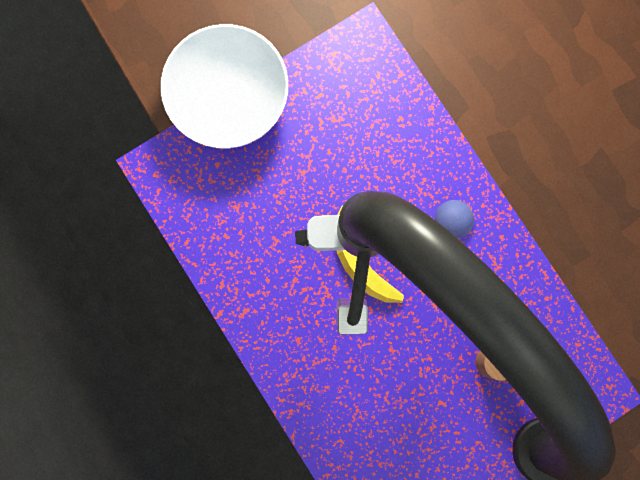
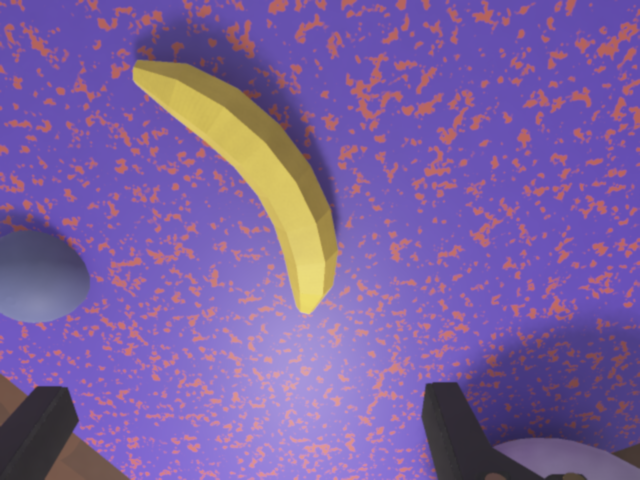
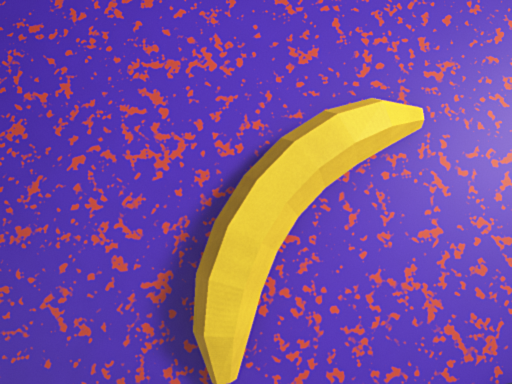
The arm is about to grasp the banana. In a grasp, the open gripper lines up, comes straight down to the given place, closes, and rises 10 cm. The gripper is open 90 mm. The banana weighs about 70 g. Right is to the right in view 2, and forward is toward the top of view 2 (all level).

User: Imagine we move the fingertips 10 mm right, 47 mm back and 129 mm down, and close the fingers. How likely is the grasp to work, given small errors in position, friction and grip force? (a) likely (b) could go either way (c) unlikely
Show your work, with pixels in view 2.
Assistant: Open fingertips: (223, 287) and (381, 285)
Their height above the table: 7 mm
Way in: clear.
The fingers overlap it by 15 mm from their tips.
Width at the pads: 24 mm
Once gripped, the pads press on it about 5° from head-on.
Weight: about 70 g
Center of mass: (270, 187), 62 mm horizontally from the middle of where it's gripped
The pads can hold that.
Answer: a
